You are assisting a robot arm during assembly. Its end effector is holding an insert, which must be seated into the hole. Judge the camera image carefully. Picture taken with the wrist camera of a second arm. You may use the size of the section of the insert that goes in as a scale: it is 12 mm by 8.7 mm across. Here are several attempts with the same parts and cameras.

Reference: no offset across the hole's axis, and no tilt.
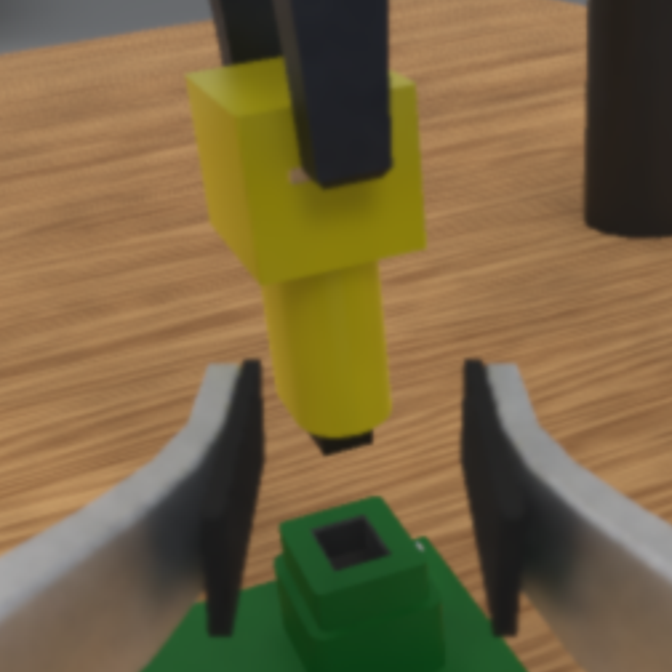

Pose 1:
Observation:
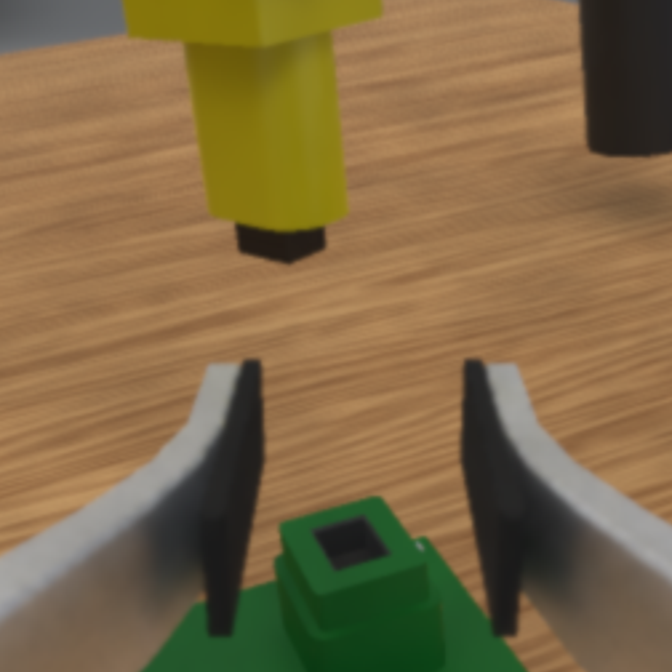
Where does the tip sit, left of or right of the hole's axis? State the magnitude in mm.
left, 5.1 mm
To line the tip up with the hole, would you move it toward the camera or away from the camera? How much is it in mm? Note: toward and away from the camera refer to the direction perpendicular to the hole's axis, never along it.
toward, 14.3 mm
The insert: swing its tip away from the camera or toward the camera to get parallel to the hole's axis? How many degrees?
away, 2°
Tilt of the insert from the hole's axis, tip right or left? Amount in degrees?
left, 1°
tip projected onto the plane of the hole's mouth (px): (316, 501)
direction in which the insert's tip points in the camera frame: [0.09, 0.87, 0.48]

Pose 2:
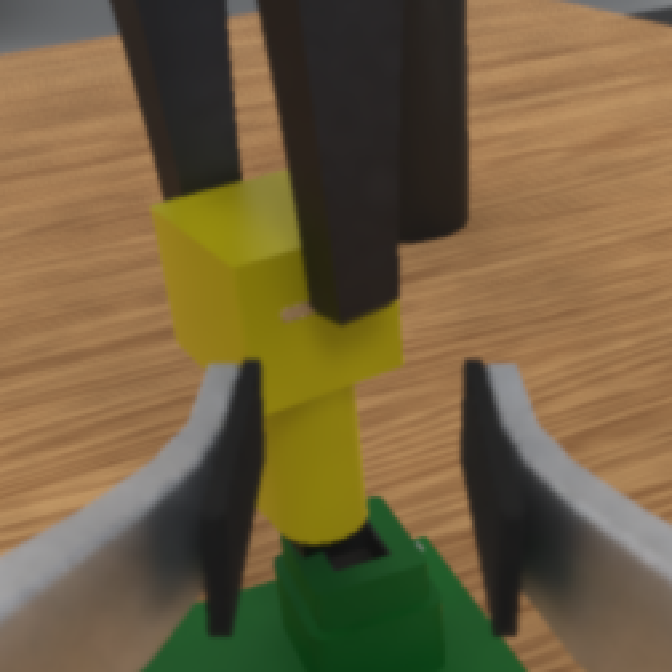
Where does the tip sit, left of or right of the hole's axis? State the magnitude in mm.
left, 6.6 mm
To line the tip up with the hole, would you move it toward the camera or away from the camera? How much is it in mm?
away, 2.4 mm
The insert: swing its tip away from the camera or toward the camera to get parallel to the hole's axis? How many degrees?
toward, 2°
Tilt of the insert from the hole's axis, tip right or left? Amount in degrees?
0°
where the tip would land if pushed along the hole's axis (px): (313, 554)
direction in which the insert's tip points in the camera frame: [0.08, 0.84, 0.53]

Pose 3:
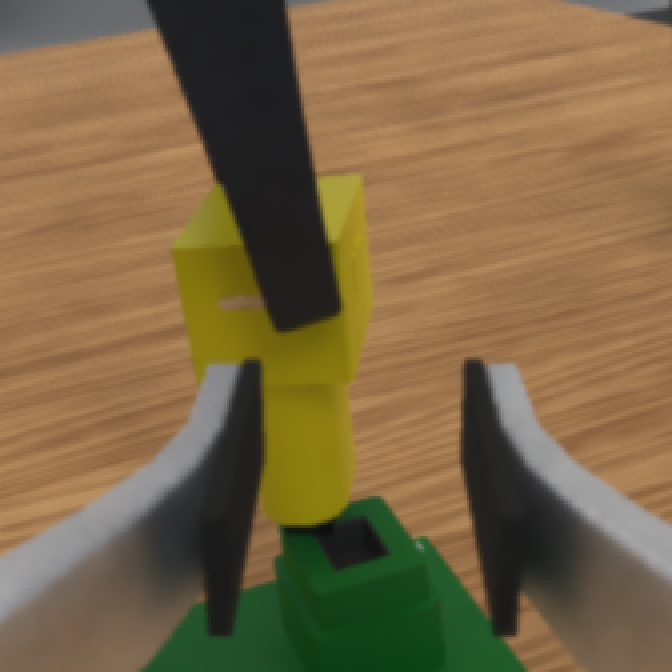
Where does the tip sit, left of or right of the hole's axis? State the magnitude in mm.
left, 5.7 mm
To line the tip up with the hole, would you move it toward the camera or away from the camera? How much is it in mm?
toward, 8.2 mm
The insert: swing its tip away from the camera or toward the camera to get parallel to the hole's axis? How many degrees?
0°
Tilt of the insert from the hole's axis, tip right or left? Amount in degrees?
0°
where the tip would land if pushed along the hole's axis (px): (315, 520)
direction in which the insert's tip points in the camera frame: [0.09, 0.86, 0.51]

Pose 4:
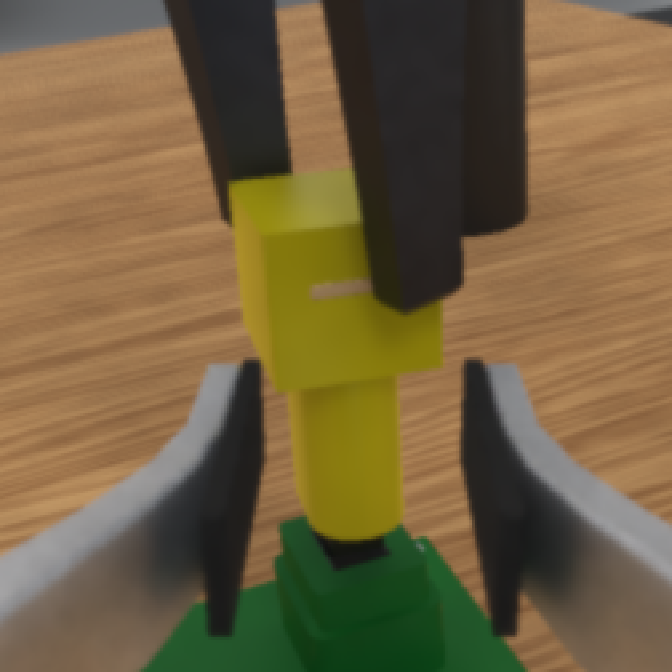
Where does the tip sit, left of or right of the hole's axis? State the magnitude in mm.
right, 0.2 mm
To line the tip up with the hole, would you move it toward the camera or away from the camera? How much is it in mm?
away, 5.7 mm
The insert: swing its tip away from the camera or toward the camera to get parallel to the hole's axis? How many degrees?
away, 3°
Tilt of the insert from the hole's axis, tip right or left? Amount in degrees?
left, 3°
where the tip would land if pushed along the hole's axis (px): (353, 560)
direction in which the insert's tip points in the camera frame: [0.05, 0.89, 0.46]

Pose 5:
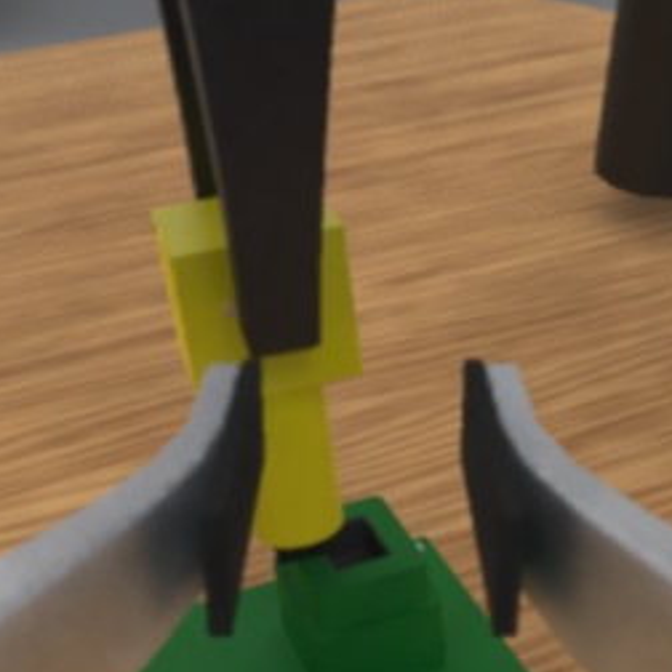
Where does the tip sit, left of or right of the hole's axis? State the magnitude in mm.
left, 9.2 mm
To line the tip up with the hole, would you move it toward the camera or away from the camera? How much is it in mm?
away, 1.5 mm
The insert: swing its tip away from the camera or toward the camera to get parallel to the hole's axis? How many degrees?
away, 4°
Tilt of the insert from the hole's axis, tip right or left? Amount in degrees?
right, 1°
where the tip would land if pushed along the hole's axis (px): (298, 554)
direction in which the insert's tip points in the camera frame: [0.12, 0.89, 0.45]

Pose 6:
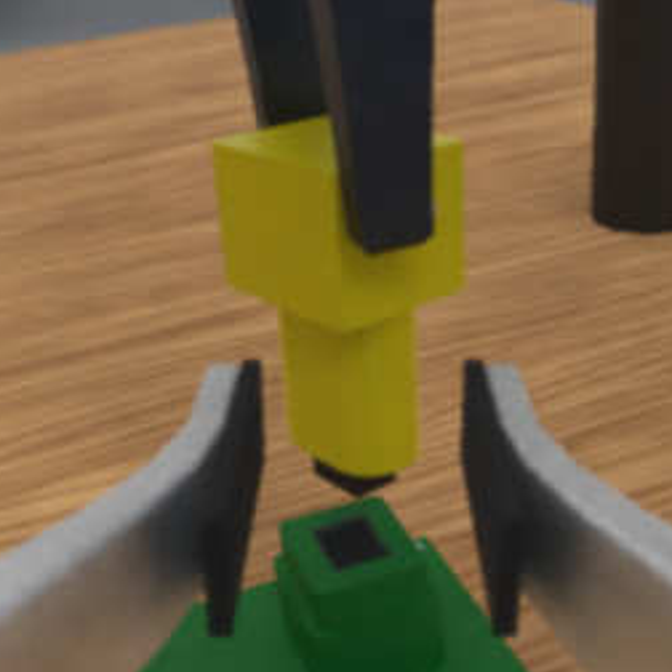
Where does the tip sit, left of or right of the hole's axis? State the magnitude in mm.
right, 2.2 mm
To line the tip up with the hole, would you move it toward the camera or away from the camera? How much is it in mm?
toward, 2.8 mm
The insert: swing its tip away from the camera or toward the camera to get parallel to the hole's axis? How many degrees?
away, 3°
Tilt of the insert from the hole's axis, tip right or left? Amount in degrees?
left, 3°
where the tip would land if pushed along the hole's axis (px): (361, 531)
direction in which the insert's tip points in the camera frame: [0.05, 0.88, 0.47]

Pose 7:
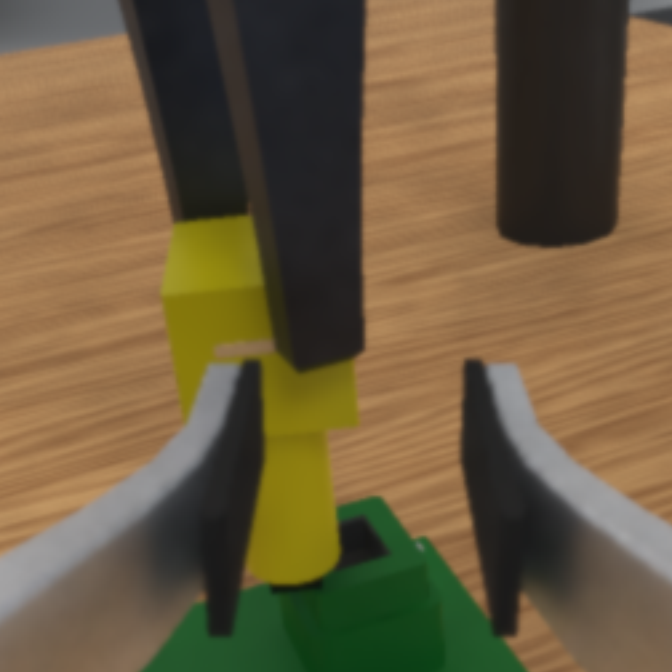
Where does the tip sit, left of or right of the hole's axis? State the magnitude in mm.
left, 10.0 mm
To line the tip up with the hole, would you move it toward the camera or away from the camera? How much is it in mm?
away, 6.7 mm
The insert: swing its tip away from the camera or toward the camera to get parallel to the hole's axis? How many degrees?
away, 1°
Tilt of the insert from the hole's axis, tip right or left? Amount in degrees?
left, 1°
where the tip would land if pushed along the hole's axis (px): (296, 572)
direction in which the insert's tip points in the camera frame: [0.08, 0.86, 0.50]
